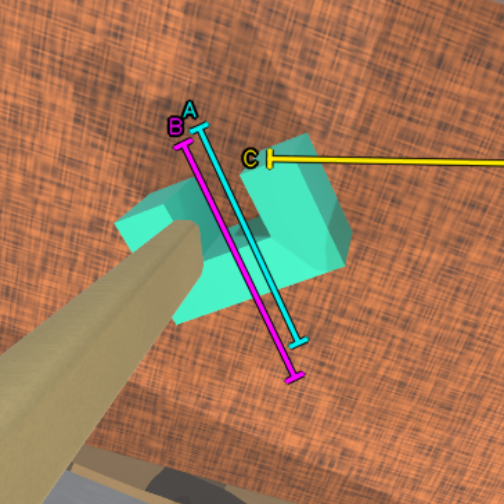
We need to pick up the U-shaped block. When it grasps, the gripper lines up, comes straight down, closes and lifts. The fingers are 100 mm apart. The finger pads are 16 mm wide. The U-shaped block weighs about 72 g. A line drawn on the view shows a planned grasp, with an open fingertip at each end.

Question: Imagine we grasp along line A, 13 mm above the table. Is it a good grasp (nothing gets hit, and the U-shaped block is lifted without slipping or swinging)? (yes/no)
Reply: yes
